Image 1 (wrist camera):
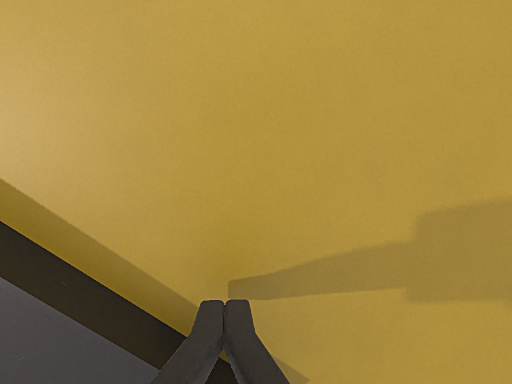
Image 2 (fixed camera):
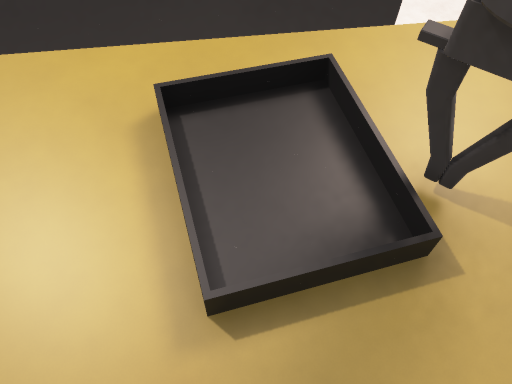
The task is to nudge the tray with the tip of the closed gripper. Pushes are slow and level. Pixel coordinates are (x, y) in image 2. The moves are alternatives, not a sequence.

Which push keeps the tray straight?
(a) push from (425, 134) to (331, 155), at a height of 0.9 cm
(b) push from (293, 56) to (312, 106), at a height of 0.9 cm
(a)
